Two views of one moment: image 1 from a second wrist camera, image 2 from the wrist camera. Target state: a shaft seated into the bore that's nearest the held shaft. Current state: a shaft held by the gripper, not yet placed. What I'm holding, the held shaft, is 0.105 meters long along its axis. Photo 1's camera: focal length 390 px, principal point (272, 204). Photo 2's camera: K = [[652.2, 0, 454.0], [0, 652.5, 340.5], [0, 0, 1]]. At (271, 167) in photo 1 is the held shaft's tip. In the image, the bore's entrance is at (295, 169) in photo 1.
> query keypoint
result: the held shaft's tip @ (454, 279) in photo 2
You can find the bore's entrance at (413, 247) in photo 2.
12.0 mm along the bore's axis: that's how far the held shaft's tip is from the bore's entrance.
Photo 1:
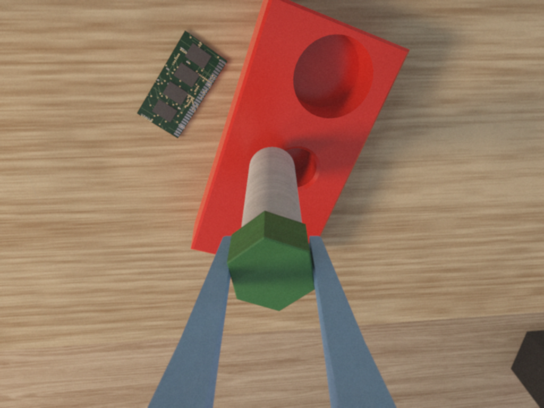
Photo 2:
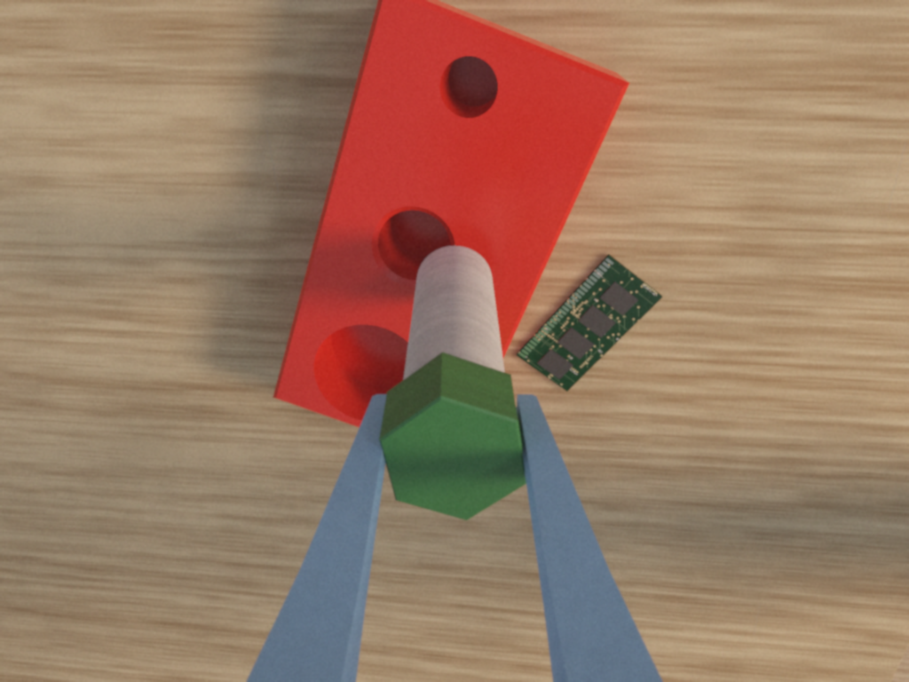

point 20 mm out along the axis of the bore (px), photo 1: (300, 182)
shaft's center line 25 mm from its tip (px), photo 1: (271, 184)
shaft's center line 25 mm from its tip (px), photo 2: (454, 309)
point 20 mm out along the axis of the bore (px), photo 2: (404, 267)
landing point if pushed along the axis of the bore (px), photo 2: (457, 267)
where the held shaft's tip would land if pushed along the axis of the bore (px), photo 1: (270, 159)

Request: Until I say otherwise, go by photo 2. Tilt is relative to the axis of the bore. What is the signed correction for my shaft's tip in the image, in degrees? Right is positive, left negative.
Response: 5°

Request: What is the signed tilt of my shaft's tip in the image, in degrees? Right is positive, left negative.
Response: -5°

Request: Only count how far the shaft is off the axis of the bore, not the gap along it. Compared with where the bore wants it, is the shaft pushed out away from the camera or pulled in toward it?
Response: Pushed out

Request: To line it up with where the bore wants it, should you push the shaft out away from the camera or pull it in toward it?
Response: Pull in

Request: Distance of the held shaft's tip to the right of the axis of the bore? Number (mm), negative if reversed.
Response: 18

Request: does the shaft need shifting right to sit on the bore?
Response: no

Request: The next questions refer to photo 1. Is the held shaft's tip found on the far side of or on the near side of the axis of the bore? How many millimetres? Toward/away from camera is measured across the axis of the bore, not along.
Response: near side, 12 mm

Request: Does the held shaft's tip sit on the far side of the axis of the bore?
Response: no
